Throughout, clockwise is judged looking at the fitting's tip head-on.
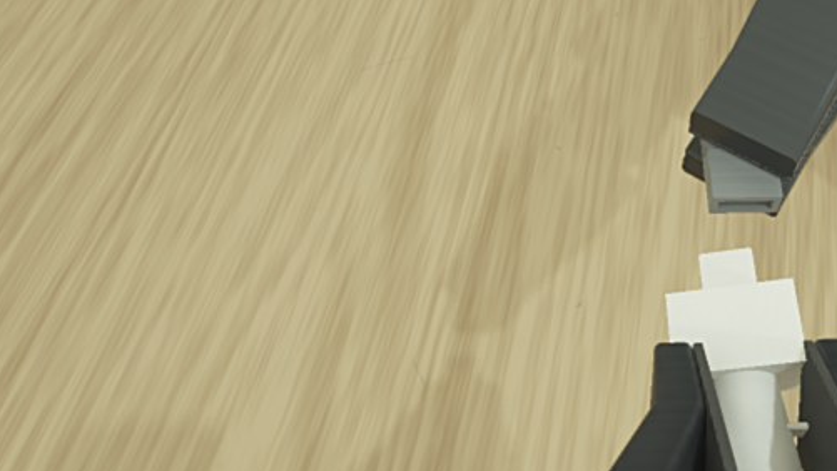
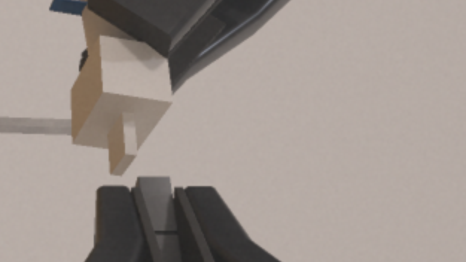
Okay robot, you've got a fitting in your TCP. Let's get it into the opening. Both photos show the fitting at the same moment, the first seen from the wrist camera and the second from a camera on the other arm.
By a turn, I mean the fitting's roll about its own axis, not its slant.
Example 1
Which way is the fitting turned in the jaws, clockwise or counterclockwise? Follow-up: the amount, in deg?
Clockwise, 12.7°
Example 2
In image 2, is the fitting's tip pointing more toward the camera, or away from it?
Toward
